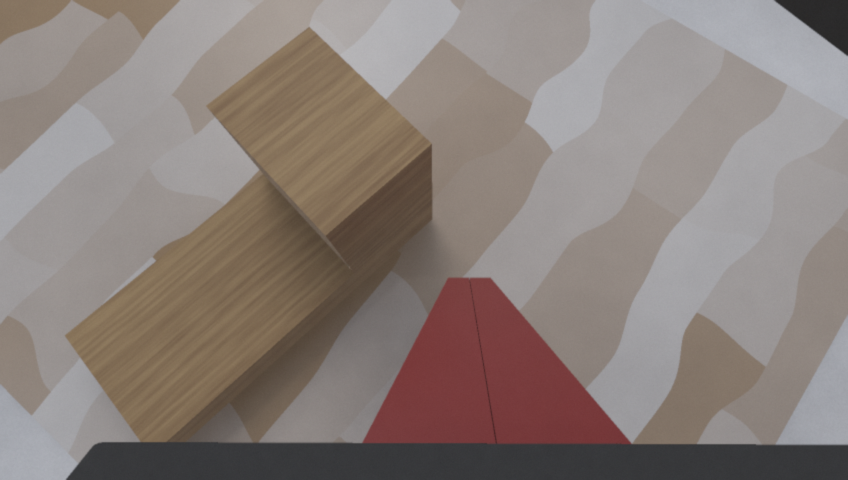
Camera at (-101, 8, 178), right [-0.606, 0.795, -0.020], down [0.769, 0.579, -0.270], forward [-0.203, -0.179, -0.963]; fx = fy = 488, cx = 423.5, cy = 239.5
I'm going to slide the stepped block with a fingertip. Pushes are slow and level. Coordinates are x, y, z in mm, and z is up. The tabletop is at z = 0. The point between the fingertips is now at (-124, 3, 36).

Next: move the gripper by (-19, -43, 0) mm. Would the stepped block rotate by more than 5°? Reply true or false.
true
